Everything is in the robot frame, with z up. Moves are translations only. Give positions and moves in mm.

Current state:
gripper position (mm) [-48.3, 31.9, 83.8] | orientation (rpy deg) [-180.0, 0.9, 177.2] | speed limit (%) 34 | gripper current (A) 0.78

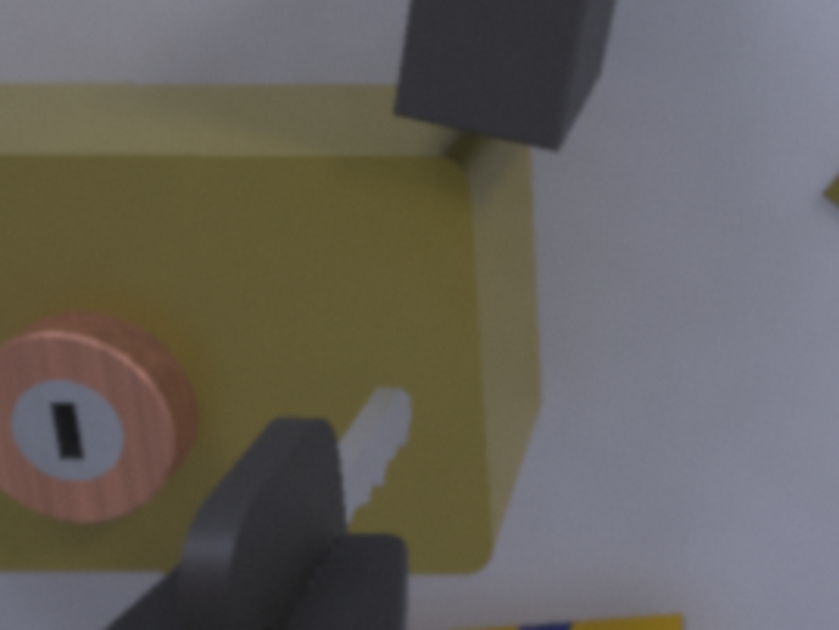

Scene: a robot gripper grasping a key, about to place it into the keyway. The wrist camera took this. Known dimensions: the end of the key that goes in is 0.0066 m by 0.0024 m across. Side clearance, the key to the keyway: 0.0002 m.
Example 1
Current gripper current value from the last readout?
0.78 A

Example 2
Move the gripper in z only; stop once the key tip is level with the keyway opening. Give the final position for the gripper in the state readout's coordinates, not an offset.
[-48.3, 31.9, 76.5]
